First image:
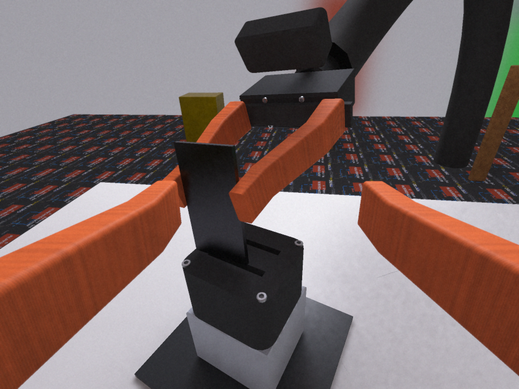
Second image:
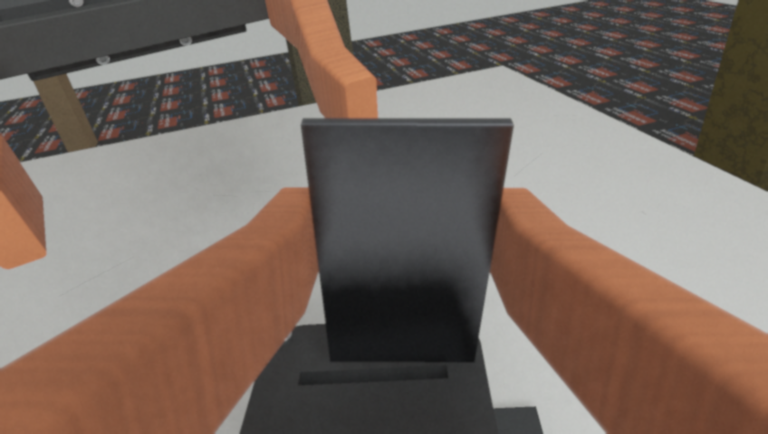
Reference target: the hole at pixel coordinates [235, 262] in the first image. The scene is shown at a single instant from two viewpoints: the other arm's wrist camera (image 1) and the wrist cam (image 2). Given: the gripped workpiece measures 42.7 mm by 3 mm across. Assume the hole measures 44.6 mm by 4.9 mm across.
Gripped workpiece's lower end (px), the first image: [221, 256]
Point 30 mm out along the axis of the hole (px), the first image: [231, 226]
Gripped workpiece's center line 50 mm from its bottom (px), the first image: [209, 188]
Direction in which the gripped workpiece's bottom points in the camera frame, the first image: [0.08, 0.91, 0.41]
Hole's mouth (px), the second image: [372, 375]
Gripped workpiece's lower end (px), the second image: [402, 358]
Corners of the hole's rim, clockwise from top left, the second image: [300, 372], [446, 364], [448, 378], [297, 385]
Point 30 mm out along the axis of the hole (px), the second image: [360, 301]
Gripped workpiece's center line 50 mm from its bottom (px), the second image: [404, 226]
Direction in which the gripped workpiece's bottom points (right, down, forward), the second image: [0.00, 0.80, 0.60]
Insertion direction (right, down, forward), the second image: [0.08, 0.83, 0.55]
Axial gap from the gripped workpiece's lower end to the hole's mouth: 4 mm
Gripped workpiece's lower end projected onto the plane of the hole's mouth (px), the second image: [403, 366]
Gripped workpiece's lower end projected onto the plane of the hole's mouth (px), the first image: [222, 260]
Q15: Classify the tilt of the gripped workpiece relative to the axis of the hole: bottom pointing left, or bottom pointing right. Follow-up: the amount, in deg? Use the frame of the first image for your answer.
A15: Right, 1 degree
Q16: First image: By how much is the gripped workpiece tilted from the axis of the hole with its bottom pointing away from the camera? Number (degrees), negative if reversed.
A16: -6
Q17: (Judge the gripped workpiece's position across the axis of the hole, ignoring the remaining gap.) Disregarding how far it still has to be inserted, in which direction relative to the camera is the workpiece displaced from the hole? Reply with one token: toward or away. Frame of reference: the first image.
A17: away
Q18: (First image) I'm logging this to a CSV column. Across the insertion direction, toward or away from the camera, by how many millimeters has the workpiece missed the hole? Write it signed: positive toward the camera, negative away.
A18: -4
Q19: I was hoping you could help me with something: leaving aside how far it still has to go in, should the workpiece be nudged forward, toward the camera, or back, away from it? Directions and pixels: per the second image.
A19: forward
